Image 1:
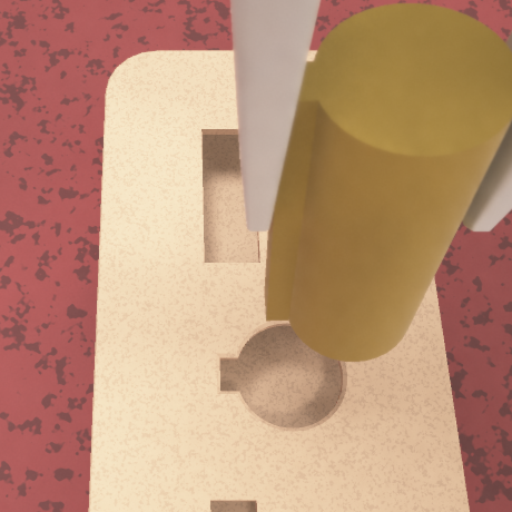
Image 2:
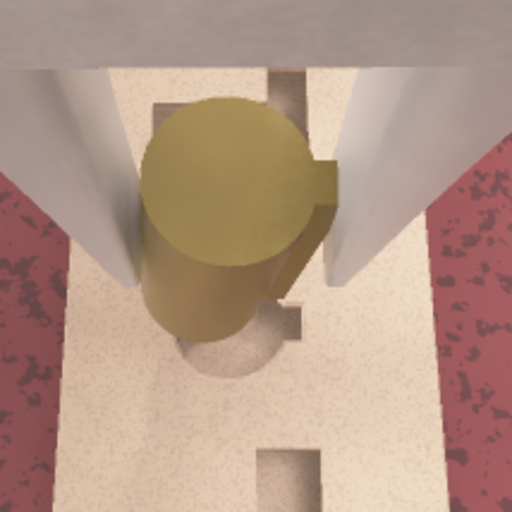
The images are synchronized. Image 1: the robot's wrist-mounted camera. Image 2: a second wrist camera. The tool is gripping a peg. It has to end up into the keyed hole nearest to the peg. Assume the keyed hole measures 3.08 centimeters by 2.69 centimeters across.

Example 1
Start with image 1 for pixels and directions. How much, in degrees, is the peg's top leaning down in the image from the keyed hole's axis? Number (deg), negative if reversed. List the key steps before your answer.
Tip at [347, 303]
50 mm back along its center line: [393, 148]
If it were straight, that would be at [430, 181]
The difference has a component of 35.0 px up in the image
At about 6.38 px/mm, that's 35.0 / 6.38 = 5.5 mm
Its top leans asin(5.5 / 50) = 6° that way, so its tip points down in the image
Answer: -6
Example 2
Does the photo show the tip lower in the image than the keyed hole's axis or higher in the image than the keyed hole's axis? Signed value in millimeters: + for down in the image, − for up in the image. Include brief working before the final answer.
Tip at [347, 303], keyed hole at [289, 373]
Gap along the axis ≈ 41.2 mm
Pushed straight in, it lands at [310, 358]
Its miss has a component of 15.4 px up in the image
Scale that way ≈ 3.9 px/mm
Offset = 15.4 / 3.9 = 3.9 mm
Answer: -3.9
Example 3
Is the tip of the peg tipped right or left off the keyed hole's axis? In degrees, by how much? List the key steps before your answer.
Tip at [347, 303]
50 mm back along its center line: [393, 148]
If it were straight, that would be at [430, 181]
The difference has a component of 31.5 px left
At about 7.24 px/mm, that's 31.5 / 7.24 = 4.4 mm
Its top leans asin(4.4 / 50) = 5° that way, so its tip points right
Answer: 5 degrees right
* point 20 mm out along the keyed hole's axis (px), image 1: [303, 351]
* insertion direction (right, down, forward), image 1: [0.00, 0.38, 0.92]
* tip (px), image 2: [202, 281]
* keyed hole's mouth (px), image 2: [230, 322]
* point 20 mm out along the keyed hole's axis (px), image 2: [229, 296]
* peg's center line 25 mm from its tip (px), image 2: [210, 250]
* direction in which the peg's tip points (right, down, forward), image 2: [-0.06, 0.28, 0.96]
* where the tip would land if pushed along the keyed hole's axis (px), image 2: [207, 338]
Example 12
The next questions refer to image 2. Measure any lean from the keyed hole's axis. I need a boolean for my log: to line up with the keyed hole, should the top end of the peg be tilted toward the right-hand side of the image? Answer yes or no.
no
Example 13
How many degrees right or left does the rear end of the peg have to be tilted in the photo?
5° left.
